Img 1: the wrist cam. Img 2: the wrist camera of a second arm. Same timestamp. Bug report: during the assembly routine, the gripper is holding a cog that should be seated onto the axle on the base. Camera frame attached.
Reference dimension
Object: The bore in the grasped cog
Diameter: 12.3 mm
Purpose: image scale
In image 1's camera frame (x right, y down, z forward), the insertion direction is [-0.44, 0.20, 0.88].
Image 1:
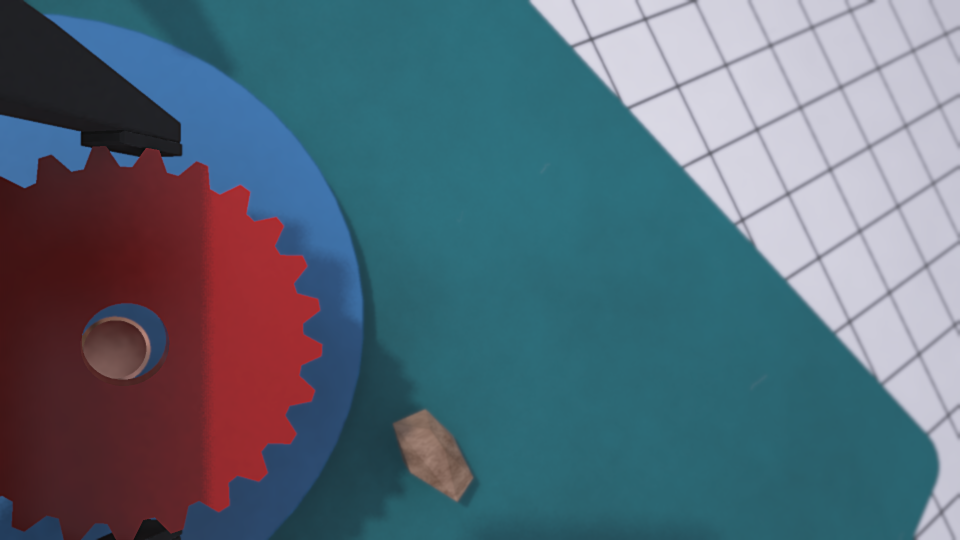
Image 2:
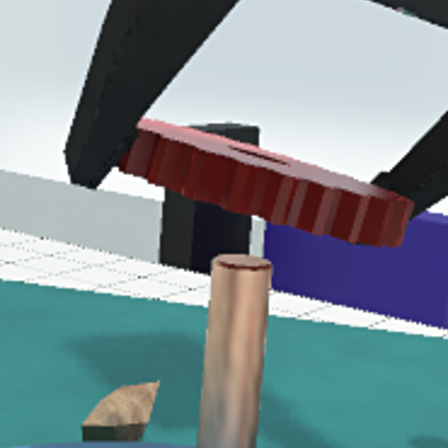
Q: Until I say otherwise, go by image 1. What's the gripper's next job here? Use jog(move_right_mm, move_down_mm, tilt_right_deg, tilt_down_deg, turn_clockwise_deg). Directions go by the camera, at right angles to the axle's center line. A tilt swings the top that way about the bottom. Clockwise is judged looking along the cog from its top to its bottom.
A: jog(-0.5, 0.1, 3, -12, 0)
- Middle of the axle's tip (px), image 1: [115, 349]
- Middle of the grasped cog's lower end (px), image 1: [124, 340]
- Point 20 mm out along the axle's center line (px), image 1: [126, 333]
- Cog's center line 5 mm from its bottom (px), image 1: [125, 342]
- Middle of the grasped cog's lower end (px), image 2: [246, 198]
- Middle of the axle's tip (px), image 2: [242, 259]
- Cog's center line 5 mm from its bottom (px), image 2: [254, 172]
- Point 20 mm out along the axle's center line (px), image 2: [251, 153]
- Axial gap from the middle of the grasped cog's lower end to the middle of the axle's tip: 12 mm
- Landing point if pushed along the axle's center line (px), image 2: [241, 259]
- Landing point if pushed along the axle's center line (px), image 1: [118, 348]
